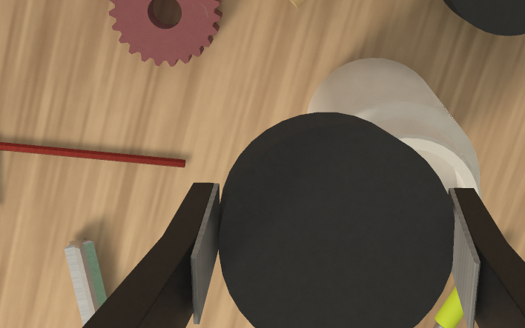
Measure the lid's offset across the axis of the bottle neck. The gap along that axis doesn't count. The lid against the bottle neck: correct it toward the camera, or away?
away
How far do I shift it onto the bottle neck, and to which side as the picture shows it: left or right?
20.3 mm to the right
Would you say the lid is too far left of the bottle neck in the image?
Yes
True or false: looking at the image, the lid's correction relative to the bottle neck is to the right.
True
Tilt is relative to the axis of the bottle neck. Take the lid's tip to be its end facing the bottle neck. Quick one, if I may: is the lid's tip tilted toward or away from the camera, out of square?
Away
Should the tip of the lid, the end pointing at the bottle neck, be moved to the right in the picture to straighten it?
Yes
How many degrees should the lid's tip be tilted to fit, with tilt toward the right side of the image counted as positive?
6.3°
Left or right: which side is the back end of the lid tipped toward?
Right
